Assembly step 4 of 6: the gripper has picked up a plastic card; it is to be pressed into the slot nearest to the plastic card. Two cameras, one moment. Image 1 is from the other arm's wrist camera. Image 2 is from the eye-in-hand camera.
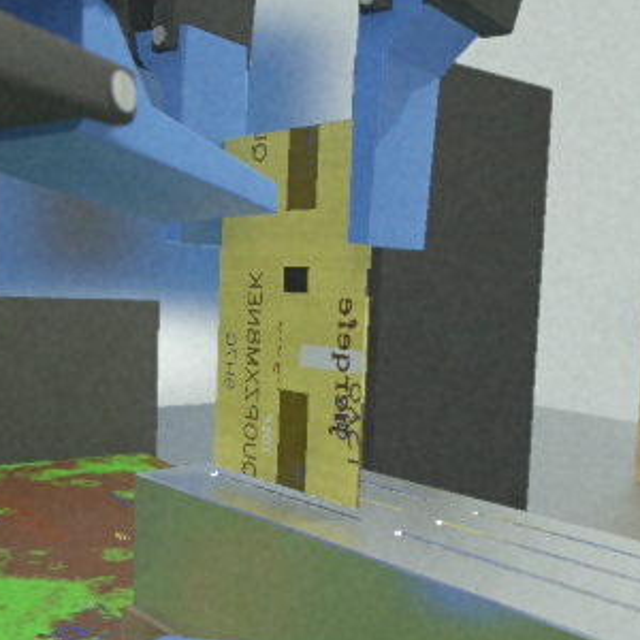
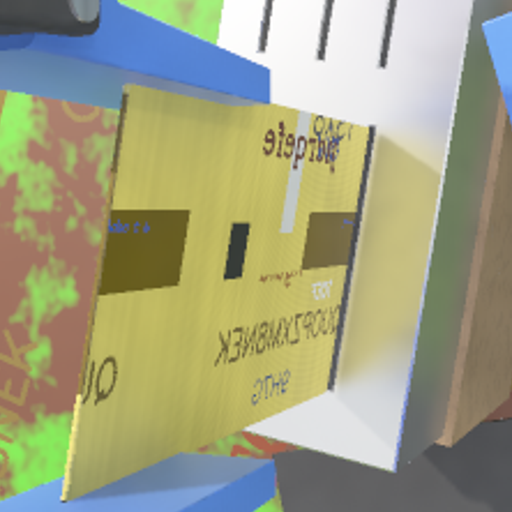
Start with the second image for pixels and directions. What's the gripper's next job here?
It's lined up and straight, so push it straight in.
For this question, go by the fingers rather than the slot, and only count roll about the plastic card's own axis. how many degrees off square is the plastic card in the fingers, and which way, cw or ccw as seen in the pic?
10° cw
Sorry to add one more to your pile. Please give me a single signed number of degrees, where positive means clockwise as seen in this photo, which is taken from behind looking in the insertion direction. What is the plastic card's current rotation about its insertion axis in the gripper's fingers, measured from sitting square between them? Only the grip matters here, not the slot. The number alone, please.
10
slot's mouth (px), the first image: (279, 494)
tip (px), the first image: (279, 484)
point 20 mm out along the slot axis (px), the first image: (282, 414)
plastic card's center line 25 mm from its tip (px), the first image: (283, 384)
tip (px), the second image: (346, 260)
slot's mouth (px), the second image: (350, 259)
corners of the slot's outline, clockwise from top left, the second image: (367, 130), (374, 131), (332, 386), (326, 385)
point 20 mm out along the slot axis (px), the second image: (312, 264)
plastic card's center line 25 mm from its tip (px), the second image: (296, 265)
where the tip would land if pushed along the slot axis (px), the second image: (350, 259)
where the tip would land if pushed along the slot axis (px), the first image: (279, 494)
